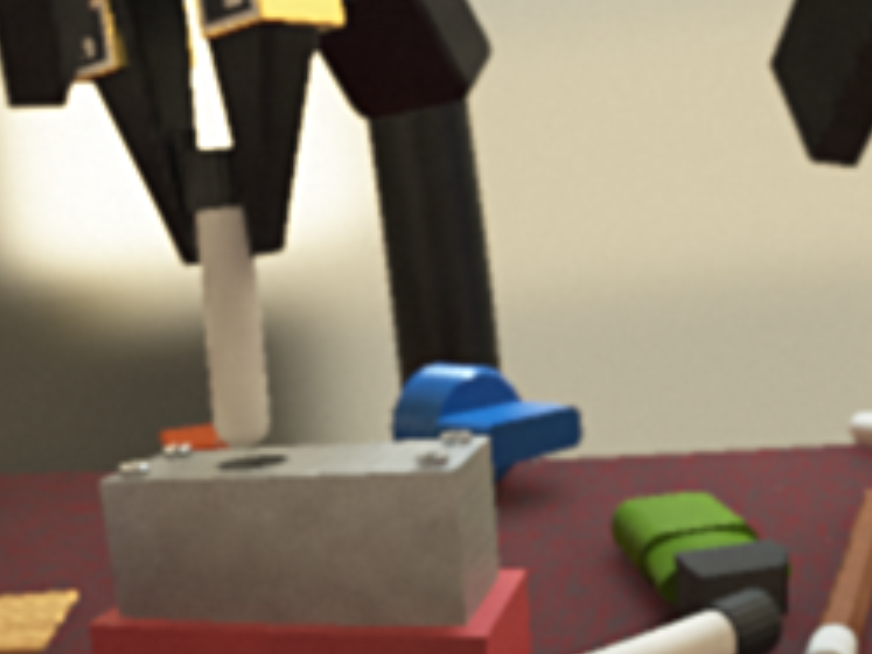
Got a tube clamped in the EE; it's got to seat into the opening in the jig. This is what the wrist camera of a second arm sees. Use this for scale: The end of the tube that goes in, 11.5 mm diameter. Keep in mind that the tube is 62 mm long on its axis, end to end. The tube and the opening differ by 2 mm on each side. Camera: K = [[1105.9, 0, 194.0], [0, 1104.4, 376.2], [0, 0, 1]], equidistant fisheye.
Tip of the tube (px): [243, 447]
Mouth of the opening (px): [252, 462]
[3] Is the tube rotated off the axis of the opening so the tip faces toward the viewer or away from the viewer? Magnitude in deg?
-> Toward, 2°
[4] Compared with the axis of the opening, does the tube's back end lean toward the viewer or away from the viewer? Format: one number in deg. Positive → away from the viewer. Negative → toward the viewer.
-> 2
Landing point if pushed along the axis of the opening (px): [245, 462]
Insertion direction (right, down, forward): [0.12, 0.99, 0.09]
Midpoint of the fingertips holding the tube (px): [232, 260]
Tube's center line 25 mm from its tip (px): [233, 328]
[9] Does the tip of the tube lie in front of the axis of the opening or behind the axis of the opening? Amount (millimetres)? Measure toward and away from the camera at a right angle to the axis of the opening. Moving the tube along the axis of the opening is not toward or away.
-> Can't tell exactly from this view: somewhere between 5 mm in front and 12 mm behind. I'd look again from closer, or from another side.
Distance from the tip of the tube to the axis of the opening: 2 mm
